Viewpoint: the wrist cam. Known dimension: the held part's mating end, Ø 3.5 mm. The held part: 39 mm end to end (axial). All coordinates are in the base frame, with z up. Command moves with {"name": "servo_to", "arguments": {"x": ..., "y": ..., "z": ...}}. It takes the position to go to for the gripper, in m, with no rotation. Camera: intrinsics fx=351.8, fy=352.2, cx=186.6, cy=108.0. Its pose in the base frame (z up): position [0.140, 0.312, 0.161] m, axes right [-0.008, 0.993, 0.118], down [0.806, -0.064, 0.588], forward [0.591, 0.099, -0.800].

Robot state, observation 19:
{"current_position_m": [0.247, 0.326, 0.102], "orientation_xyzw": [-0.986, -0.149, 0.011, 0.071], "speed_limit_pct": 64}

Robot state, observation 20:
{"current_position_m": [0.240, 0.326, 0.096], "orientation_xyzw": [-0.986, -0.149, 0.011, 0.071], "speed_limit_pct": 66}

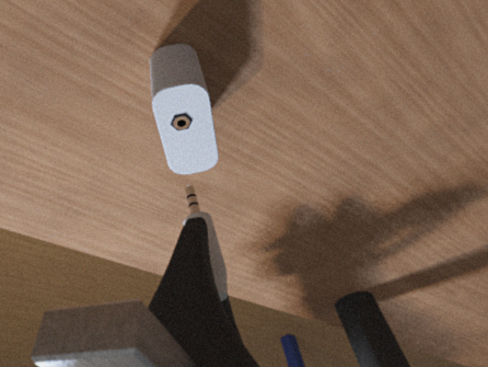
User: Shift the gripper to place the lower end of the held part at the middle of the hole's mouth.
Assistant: {"name": "servo_to", "arguments": {"x": 0.240, "y": 0.327, "z": 0.059}}
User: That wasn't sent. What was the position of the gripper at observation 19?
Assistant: [0.247, 0.326, 0.102]
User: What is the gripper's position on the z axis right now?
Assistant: 0.096 m
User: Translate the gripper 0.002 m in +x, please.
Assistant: {"name": "servo_to", "arguments": {"x": 0.242, "y": 0.326, "z": 0.096}}
